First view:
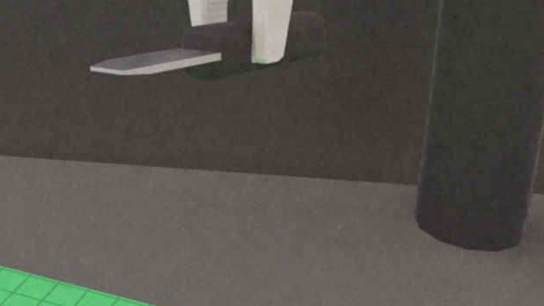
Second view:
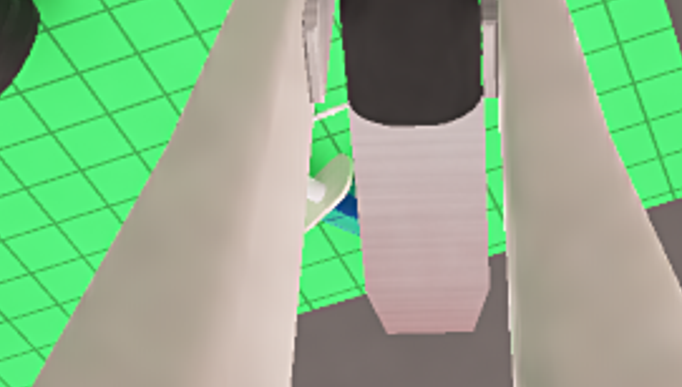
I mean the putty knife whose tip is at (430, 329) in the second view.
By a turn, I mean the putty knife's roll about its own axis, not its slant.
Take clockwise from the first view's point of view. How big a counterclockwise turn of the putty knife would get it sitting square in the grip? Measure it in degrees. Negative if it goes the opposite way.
0
